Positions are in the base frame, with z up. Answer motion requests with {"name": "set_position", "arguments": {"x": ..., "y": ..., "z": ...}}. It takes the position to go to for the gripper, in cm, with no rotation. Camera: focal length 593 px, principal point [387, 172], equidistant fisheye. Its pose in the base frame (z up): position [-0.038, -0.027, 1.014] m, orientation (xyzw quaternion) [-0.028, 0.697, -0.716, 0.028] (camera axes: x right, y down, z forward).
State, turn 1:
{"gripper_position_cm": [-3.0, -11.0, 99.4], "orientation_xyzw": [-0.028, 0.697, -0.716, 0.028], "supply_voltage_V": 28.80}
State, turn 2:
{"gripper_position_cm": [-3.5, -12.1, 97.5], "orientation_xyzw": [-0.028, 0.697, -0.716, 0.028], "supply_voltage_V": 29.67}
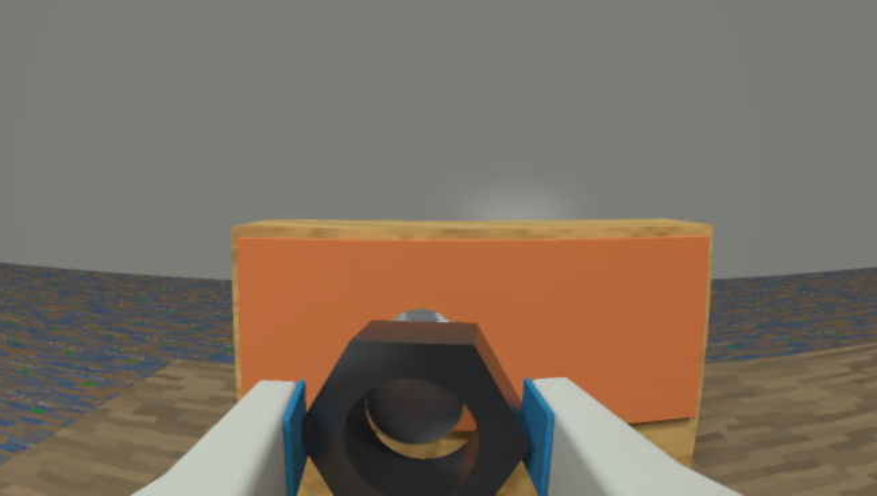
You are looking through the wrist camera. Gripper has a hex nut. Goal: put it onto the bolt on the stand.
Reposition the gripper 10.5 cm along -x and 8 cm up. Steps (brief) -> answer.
Now at [-3.5, -12.1, 97.5]
Move by [-10.5, 0.0, 8.0]
x: -3.5 - 10.5 = -14.0
y: -12.1 + 0.0 = -12.1
z: 97.5 + 8.0 = 105.5
=> {"name": "set_position", "arguments": {"x": -14.0, "y": -12.1, "z": 105.5}}
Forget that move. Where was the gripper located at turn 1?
[-3.0, -11.0, 99.4]
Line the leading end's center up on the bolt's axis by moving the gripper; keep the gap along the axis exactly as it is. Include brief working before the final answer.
Now at [-3.5, -12.1, 97.5]
Move by [0.2, 0.0, 0.0]
x: -3.5 + 0.2 = -3.3
y: -12.1 + 0.0 = -12.1
z: 97.5 + 0.0 = 97.5
=> {"name": "set_position", "arguments": {"x": -3.3, "y": -12.1, "z": 97.5}}
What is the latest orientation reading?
[-0.028, 0.697, -0.716, 0.028]
